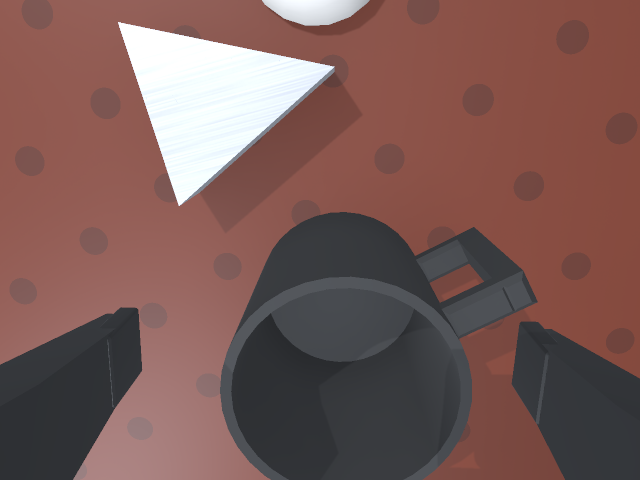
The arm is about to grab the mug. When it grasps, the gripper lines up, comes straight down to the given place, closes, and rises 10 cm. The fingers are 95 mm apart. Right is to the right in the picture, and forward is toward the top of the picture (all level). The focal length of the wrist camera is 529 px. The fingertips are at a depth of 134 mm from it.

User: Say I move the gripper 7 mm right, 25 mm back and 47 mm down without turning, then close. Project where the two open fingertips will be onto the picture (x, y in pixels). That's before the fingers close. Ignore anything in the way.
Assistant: [214, 348] and [485, 358]

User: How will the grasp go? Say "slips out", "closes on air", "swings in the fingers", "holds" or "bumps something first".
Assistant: holds

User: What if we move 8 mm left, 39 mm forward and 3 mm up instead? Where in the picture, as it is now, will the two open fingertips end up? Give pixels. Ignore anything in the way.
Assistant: [89, 191] and [501, 204]

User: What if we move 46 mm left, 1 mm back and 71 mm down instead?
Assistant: [87, 261] and [332, 270]

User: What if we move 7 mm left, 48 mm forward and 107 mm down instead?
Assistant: [203, 129] and [425, 135]

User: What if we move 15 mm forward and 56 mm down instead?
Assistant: [194, 232] and [465, 241]
